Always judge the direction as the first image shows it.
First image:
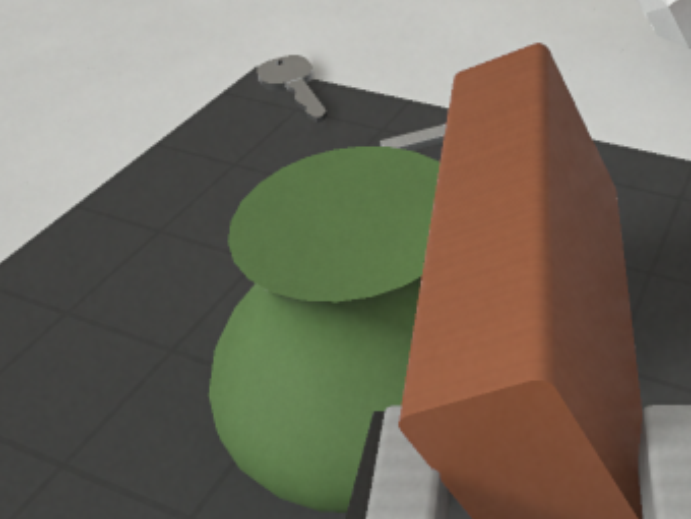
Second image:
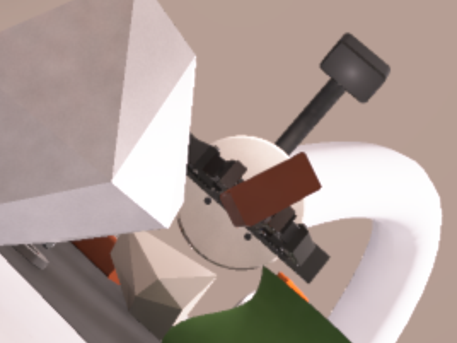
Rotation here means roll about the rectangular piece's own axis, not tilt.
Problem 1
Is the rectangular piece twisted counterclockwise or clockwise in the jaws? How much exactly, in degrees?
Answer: 23° counterclockwise

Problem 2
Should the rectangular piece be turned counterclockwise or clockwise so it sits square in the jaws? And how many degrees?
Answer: 23° clockwise

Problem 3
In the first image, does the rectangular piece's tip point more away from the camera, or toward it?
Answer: away
